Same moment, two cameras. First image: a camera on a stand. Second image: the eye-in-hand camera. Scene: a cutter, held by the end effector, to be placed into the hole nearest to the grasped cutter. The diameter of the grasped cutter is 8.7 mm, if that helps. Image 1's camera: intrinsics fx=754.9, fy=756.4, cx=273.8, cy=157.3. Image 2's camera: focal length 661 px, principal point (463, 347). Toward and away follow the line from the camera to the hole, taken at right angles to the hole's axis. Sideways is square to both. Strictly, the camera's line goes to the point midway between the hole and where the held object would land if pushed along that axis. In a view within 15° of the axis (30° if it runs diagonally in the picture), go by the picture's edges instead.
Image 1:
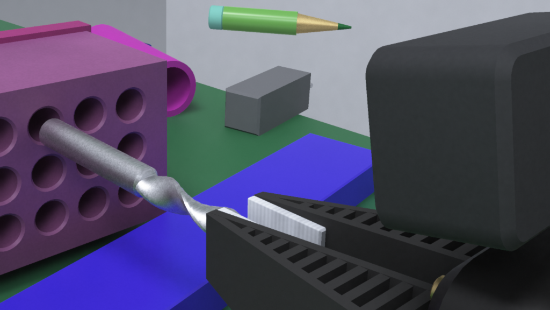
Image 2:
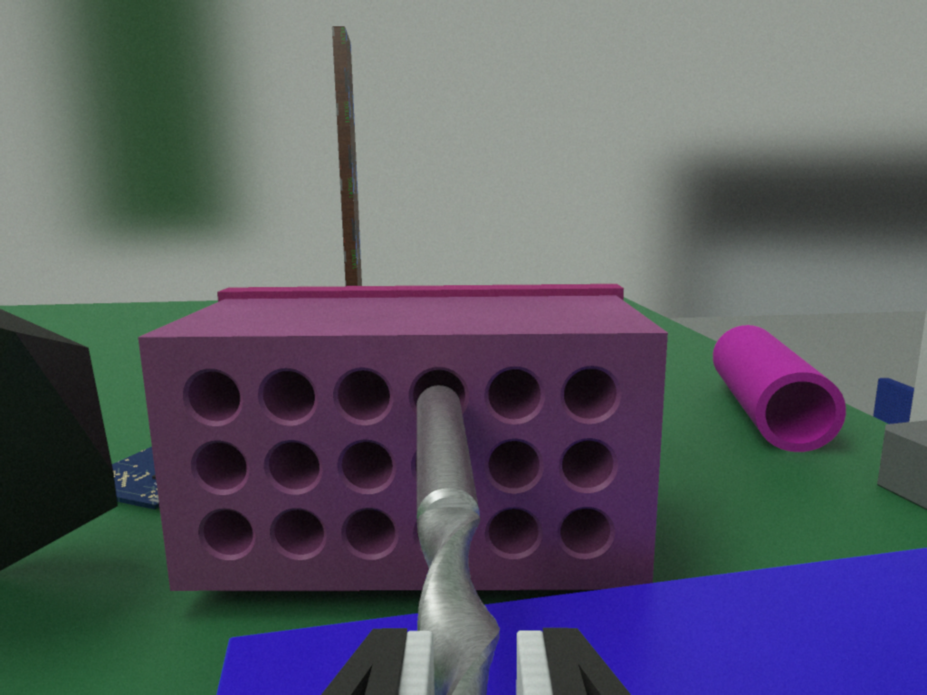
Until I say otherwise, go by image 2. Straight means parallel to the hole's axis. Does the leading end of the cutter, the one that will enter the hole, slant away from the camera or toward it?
toward

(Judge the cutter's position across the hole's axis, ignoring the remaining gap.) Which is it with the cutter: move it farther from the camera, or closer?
Move it closer to the camera, 1.1 mm.

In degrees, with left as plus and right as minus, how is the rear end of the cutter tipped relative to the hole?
-5°
